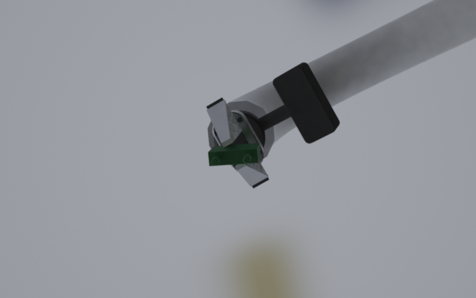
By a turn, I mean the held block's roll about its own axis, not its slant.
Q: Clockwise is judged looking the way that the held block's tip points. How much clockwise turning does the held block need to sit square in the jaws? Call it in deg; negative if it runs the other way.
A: 25.0
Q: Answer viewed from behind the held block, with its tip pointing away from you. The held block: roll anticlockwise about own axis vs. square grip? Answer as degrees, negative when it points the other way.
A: 25.0
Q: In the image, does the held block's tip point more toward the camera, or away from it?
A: Toward
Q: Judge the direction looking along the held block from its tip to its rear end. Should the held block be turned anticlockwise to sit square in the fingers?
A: Yes
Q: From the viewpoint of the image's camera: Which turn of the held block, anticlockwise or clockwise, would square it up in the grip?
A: Anticlockwise
